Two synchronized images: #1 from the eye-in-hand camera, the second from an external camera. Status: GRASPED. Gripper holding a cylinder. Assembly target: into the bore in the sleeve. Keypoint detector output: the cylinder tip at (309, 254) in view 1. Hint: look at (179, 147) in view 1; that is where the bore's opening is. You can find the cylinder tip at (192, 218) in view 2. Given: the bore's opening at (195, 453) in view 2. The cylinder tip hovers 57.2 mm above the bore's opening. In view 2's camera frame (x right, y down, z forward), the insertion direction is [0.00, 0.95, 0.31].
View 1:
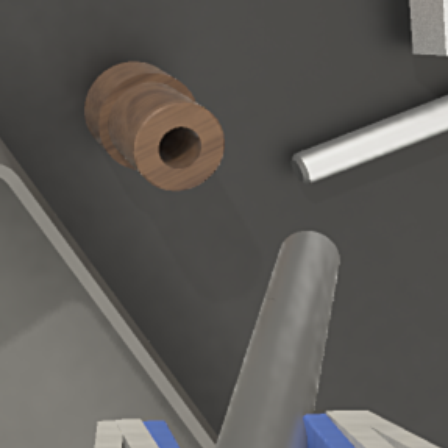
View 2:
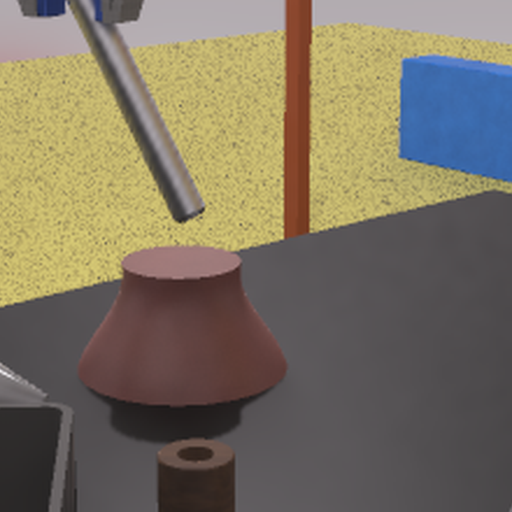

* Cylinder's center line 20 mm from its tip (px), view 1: (295, 313)
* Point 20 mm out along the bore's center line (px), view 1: (215, 177)
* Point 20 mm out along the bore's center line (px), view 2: (194, 374)
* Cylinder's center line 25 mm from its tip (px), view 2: (142, 117)
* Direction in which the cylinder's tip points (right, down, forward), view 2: [0.44, 0.90, 0.05]
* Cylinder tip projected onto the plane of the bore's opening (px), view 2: (195, 453)
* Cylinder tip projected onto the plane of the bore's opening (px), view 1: (179, 147)
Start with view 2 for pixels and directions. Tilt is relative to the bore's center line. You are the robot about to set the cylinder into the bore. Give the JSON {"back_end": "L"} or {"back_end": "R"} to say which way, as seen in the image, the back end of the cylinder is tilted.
{"back_end": "L"}
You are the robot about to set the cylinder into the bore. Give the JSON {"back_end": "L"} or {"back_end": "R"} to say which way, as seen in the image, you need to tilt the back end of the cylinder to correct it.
{"back_end": "R"}
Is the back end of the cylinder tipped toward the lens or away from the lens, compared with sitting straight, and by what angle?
Away from the lens, 16°
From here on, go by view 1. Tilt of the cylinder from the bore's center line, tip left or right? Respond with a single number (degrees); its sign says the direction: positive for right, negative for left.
30
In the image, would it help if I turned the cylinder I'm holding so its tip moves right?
No
